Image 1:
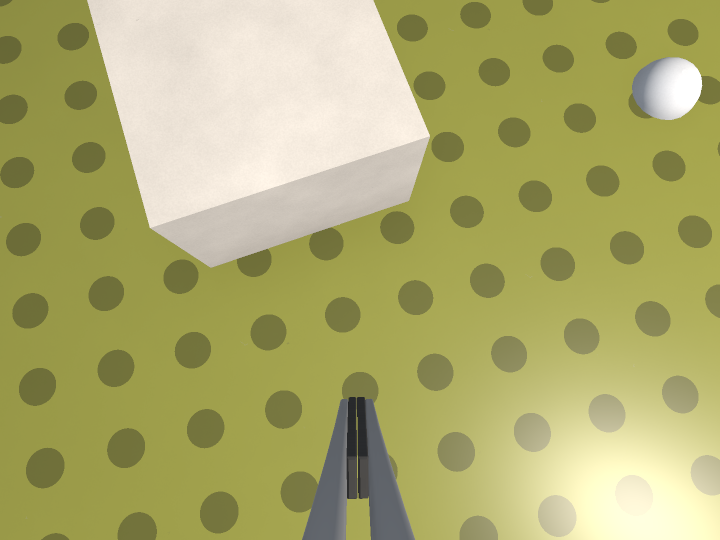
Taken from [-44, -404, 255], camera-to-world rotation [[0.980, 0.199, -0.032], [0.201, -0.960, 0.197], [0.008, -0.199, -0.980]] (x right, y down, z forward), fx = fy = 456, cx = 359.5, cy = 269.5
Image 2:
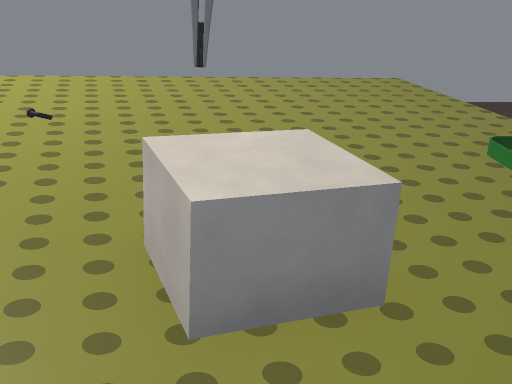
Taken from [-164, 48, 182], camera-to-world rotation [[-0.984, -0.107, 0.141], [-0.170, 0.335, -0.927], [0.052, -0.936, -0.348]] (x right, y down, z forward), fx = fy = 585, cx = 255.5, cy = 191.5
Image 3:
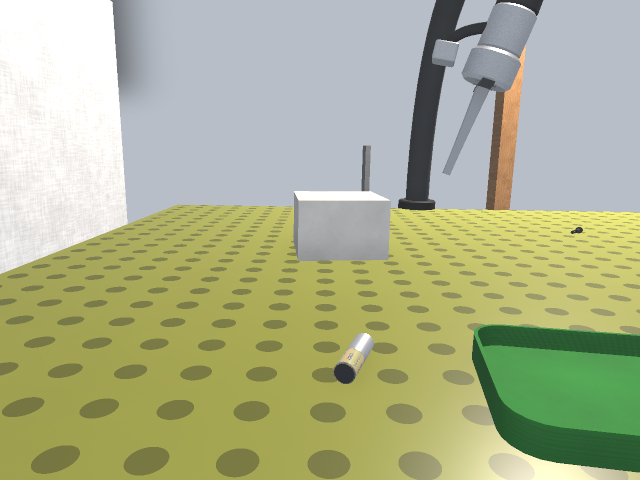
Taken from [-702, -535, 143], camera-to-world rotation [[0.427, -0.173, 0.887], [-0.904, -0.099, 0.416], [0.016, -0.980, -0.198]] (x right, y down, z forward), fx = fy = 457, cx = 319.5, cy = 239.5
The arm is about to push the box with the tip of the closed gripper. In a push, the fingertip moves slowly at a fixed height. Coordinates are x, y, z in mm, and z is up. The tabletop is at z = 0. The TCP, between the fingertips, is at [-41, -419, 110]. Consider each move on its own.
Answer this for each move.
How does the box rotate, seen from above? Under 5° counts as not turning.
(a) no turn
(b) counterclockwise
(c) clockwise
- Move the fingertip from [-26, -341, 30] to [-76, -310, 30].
a
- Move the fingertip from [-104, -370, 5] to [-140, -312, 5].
c
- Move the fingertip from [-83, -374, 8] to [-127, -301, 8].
c
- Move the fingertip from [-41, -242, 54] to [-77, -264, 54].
a
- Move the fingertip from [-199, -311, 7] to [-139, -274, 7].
c
